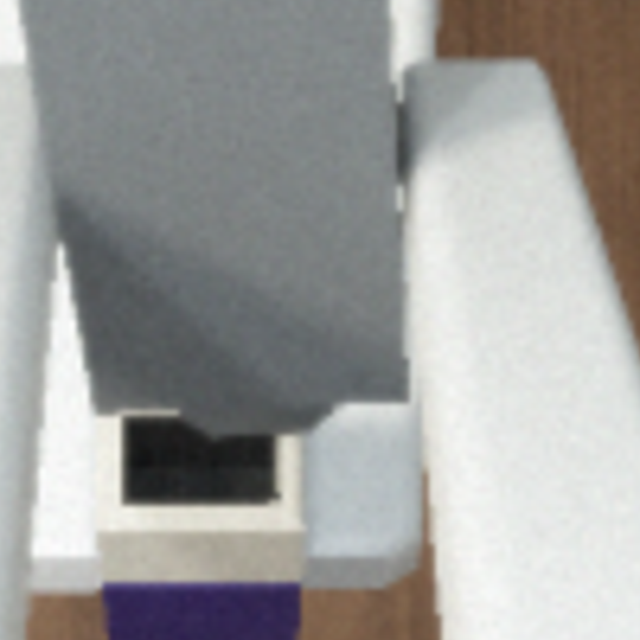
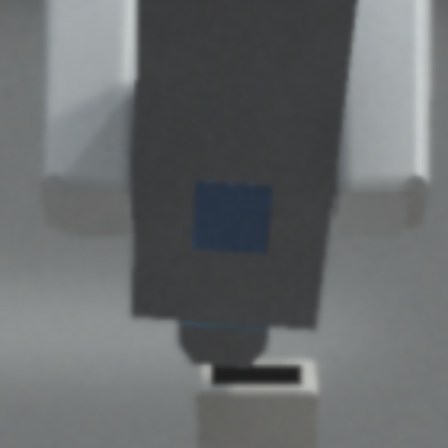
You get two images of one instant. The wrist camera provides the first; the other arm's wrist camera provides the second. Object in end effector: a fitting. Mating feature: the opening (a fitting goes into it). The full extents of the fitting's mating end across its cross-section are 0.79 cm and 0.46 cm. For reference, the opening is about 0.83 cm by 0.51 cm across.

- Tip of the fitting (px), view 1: [261, 412]
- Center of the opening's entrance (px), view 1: [200, 459]
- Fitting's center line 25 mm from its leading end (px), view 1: [222, 74]
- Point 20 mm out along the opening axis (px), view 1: [195, 287]
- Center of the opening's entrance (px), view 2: [256, 374]
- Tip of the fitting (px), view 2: [221, 356]
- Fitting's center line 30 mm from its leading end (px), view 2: [244, 28]
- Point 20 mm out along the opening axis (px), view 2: [256, 153]
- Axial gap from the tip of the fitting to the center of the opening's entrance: 2 mm
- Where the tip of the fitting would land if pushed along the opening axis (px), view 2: [221, 381]
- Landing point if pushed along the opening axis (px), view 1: [260, 431]
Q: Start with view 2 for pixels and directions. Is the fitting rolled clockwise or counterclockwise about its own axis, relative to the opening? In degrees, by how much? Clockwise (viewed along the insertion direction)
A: 0°
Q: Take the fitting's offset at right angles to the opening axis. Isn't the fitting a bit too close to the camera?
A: Yes
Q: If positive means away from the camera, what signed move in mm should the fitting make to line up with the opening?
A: +2 mm
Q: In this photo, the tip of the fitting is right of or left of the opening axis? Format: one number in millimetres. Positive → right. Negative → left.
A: -3
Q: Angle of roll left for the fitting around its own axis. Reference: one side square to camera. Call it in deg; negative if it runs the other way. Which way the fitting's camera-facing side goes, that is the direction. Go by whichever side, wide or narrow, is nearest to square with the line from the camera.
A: -1
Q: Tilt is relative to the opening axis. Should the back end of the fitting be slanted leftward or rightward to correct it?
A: It should be slanted leftward.
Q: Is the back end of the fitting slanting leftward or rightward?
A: It slants rightward.
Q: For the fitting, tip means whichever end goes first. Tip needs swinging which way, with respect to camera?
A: Toward the camera.
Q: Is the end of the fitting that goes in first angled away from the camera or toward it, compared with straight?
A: away
